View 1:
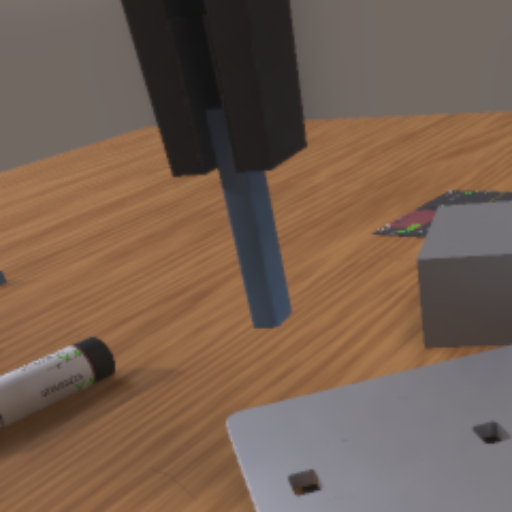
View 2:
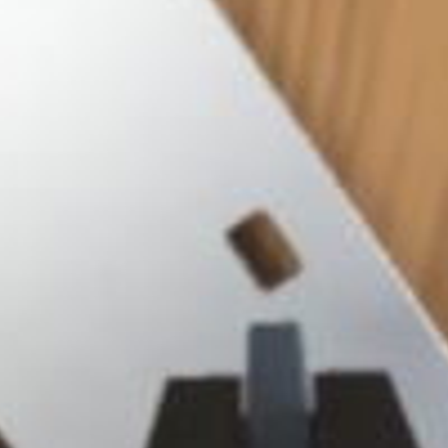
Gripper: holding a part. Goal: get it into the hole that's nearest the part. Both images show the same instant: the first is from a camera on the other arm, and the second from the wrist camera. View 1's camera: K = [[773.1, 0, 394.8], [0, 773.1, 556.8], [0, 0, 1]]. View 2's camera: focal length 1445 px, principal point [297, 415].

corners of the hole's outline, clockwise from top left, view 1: [286, 475], [314, 468], [325, 489], [295, 496]
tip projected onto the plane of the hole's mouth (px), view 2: [271, 271]
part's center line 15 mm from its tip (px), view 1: [258, 249]
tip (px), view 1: [273, 319]
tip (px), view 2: [275, 362]
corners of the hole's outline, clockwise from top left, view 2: [219, 234], [263, 204], [307, 268], [264, 296]
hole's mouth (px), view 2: [263, 251]
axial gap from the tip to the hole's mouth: 40.3 mm
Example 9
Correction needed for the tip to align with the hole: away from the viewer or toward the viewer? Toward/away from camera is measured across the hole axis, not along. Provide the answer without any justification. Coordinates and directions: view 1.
toward
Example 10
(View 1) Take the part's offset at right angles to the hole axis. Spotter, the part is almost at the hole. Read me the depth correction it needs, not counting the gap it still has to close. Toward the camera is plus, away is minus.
+3.1 mm
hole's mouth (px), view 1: [305, 482]
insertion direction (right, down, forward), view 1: [0.11, 0.79, 0.61]
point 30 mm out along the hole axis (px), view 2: [265, 312]
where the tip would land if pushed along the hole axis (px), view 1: [305, 475]
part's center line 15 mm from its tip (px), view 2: [277, 407]
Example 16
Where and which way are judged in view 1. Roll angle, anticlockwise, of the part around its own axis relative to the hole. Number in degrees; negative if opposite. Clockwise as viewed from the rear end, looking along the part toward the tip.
-32
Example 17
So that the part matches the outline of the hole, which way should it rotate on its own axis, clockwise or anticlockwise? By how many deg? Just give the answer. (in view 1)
anticlockwise, 32°
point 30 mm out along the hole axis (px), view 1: [281, 369]
